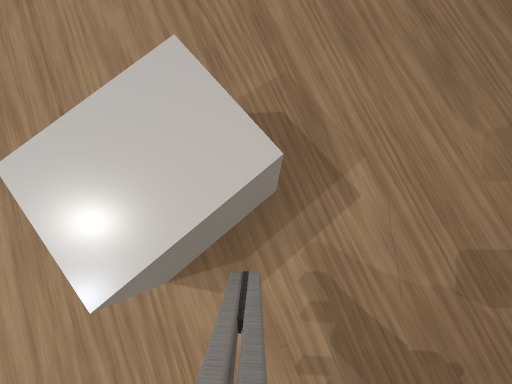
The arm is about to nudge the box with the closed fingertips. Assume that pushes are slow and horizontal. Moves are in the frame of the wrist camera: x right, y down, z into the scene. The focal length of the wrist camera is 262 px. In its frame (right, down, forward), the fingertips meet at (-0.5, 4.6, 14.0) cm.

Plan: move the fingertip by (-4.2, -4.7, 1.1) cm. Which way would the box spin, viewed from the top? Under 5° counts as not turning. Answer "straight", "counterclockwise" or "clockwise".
straight
